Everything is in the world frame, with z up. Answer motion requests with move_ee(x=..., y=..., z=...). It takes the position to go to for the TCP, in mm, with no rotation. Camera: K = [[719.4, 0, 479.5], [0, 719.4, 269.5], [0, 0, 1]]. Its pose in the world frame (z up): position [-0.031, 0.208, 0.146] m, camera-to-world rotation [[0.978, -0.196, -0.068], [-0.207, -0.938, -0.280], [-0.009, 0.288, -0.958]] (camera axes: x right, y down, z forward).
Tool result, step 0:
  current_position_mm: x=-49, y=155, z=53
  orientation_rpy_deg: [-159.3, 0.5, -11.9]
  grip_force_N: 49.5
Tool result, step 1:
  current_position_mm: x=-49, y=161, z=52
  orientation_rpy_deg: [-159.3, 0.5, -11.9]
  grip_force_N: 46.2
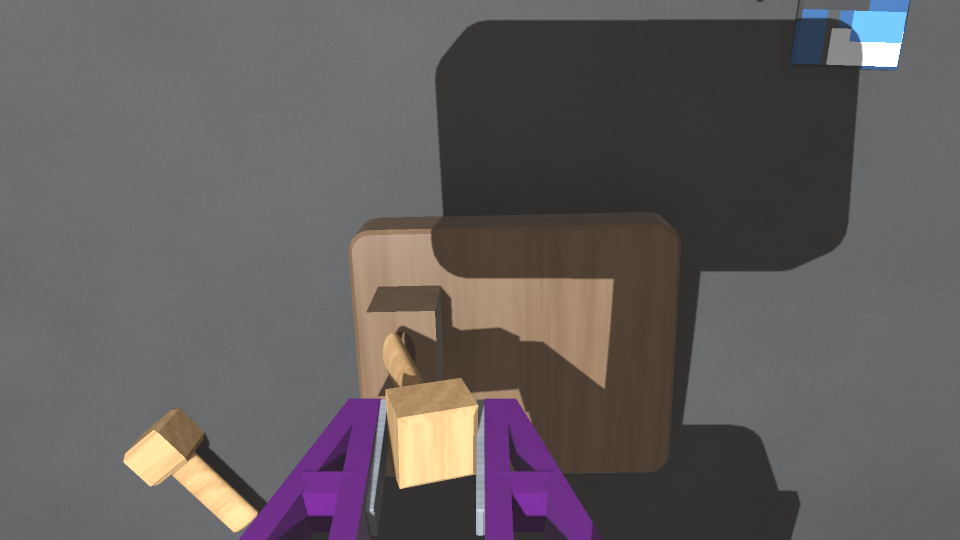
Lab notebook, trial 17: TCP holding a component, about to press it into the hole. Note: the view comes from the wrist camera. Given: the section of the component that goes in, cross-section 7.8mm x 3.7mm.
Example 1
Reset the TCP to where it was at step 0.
move_ee(x=-49, y=155, z=53)
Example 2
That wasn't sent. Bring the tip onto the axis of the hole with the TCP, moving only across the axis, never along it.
move_ee(x=-49, y=158, z=52)
